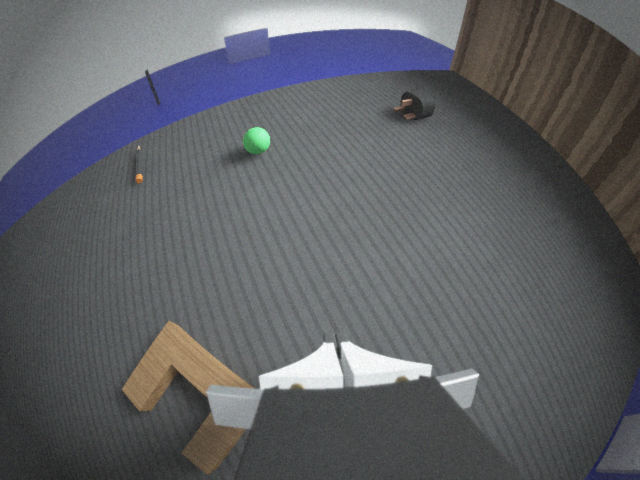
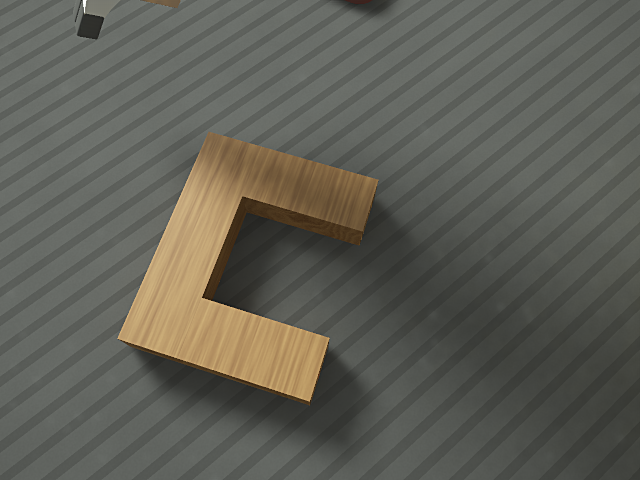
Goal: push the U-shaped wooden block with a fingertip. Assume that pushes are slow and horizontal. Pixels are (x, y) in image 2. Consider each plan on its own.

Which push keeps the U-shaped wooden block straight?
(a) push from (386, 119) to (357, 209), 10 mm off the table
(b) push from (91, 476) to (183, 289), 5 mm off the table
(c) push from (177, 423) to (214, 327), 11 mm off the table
(c)
